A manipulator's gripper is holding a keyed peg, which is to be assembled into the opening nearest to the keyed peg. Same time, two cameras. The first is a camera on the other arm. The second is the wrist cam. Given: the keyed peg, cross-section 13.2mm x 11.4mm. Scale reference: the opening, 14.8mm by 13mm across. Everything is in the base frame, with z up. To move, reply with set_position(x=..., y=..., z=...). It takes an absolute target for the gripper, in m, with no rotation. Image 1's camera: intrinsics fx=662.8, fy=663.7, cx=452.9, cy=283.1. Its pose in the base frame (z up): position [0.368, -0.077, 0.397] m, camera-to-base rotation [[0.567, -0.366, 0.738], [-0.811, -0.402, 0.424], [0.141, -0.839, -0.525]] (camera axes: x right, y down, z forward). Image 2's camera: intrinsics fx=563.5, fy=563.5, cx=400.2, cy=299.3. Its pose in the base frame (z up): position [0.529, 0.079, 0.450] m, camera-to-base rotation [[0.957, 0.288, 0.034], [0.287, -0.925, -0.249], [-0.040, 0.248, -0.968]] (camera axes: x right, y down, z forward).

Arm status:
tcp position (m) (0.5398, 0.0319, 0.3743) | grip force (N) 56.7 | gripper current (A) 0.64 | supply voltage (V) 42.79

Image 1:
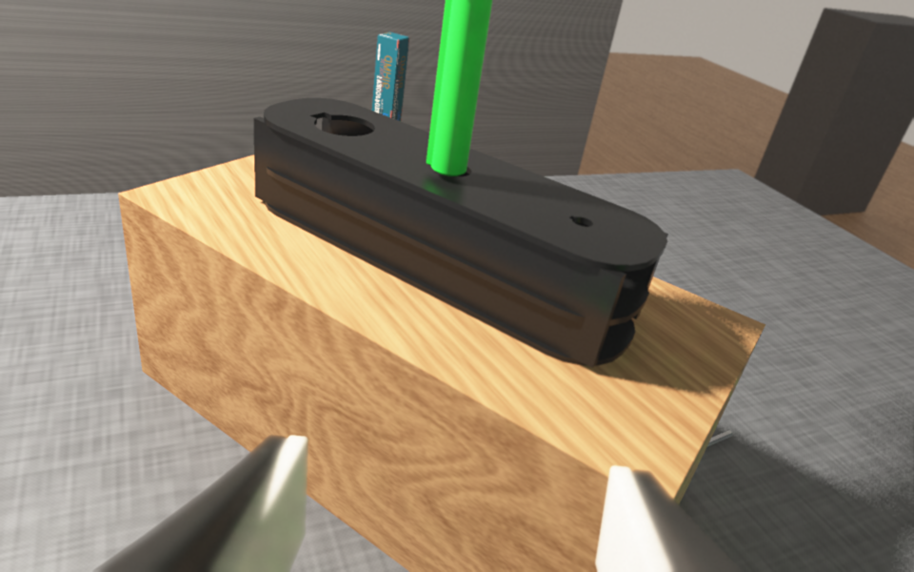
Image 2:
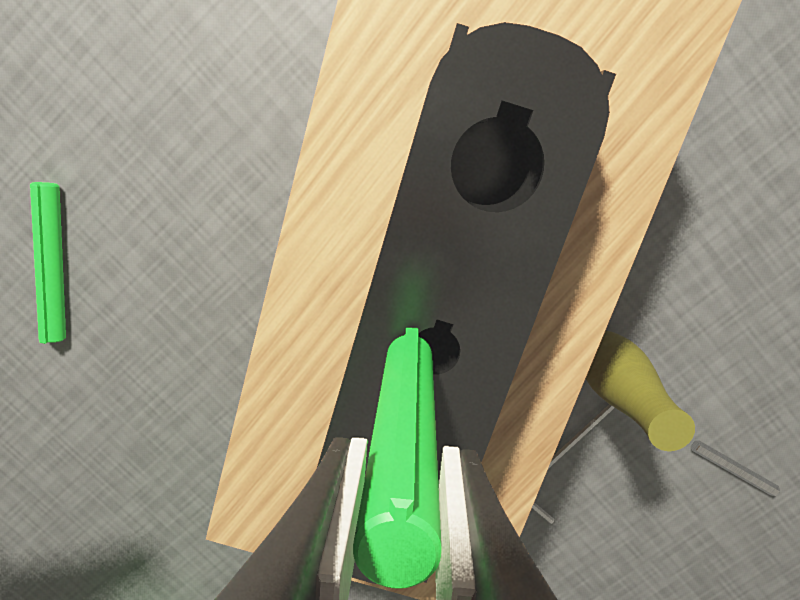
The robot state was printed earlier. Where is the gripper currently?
(0.5398, 0.0319, 0.3743)
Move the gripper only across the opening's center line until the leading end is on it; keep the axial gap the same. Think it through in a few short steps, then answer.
Now at (0.5398, 0.0319, 0.3743)
Move by (0.0061, 0.0024, 0.0000)
x: 0.5398 + 0.0061 = 0.5459
y: 0.0319 + 0.0024 = 0.0343
z: 0.3743 + 0.0000 = 0.3743
Answer: set_position(x=0.5459, y=0.0343, z=0.3743)
